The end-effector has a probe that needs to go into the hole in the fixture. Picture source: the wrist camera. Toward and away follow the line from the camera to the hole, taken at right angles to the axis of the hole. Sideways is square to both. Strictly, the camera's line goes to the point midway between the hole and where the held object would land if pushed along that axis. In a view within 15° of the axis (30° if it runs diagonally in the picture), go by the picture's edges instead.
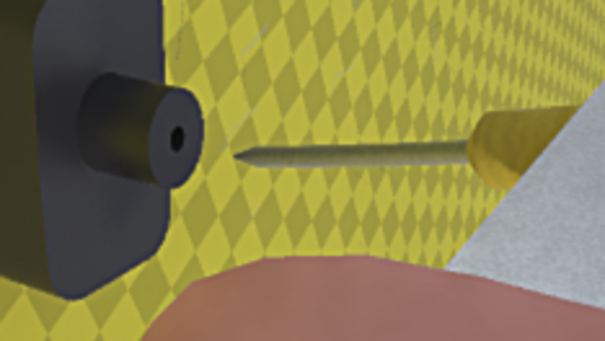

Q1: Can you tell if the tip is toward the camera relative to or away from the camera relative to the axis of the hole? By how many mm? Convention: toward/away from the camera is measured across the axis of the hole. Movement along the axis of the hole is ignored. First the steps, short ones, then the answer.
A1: Tip at [233, 156], hole at [177, 138]
Gap along the axis ≈ 7.8 mm
Pushed straight in, it lands at [175, 144]
Its miss has a component of 1.0 px toward the camera
Scale that way ≈ 4.64 px/mm
Offset = 1.0 / 4.64 = 0.2 mm
So: Toward, 0.2 mm
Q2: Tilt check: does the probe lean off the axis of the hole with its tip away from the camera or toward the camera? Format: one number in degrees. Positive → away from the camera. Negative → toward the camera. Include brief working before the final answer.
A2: If it were straight, the probe would be seen about 61° from end-on
It's seen about 47° from end-on
Its rear end leans 61 - 47 = 14° toward the camera, so its tip points away from the camera
So: 14
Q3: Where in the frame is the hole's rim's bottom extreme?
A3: [175, 152]
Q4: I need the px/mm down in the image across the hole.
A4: 8.7
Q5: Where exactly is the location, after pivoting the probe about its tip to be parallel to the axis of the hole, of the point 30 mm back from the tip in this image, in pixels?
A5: [491, 201]
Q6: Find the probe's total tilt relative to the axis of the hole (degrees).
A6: 17°
